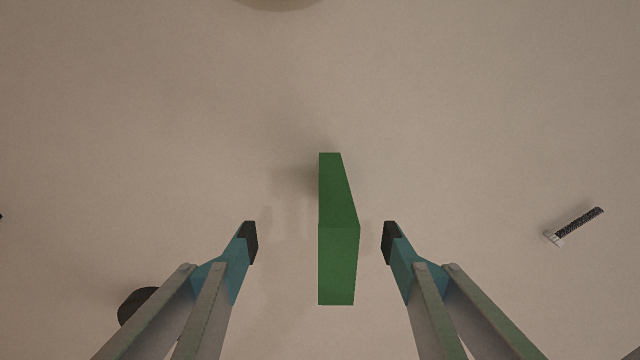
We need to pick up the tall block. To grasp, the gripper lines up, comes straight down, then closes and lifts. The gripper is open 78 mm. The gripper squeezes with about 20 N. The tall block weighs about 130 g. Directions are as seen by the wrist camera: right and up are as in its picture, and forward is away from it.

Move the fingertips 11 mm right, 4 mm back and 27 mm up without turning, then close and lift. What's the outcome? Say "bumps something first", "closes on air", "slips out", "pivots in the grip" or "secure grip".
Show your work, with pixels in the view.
Open fingertips: (274, 192) and (402, 192)
Their height above the table: 91 mm
Way in: clear.
The fingers overlap it by 31 mm from their tips.
Width at the pads: 20 mm
Once gripped, the pads press on it head-on.
Weight: about 130 g
Center of mass: (331, 209), 26 mm horizontally from the middle of where it's gripped
The pads can hold that.
Answer: secure grip
